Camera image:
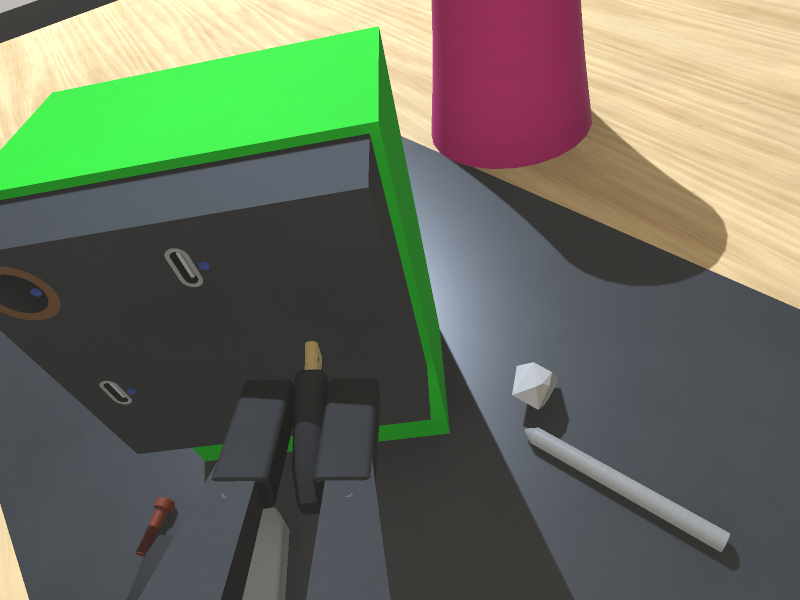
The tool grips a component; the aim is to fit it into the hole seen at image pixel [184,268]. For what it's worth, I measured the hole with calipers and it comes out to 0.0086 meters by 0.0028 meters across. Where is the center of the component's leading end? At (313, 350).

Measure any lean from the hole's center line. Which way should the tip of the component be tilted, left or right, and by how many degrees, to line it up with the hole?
Right, 6 degrees
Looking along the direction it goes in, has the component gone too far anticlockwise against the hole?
No
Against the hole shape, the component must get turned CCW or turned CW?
CCW
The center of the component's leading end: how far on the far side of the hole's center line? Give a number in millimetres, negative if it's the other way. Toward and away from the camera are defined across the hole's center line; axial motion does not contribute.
5
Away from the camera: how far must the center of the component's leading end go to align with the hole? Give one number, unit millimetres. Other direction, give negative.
-5
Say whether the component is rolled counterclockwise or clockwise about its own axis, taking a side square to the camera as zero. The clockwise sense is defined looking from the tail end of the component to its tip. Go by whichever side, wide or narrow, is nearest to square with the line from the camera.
Counterclockwise
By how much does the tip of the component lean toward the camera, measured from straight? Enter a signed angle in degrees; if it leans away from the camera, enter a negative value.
8°
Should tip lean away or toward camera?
away
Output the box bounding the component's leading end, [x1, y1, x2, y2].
[305, 340, 321, 359]
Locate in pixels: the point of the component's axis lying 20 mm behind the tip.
(313, 446)
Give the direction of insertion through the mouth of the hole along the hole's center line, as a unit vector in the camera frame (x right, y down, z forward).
[-0.02, -0.72, 0.69]
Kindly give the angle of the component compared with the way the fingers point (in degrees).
21
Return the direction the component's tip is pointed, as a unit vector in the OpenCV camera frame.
[-0.08, -0.83, 0.55]
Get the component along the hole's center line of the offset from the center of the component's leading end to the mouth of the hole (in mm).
10
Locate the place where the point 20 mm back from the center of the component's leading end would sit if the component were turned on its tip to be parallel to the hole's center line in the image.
(304, 438)
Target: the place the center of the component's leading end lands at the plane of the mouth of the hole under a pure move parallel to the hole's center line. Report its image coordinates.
(317, 314)
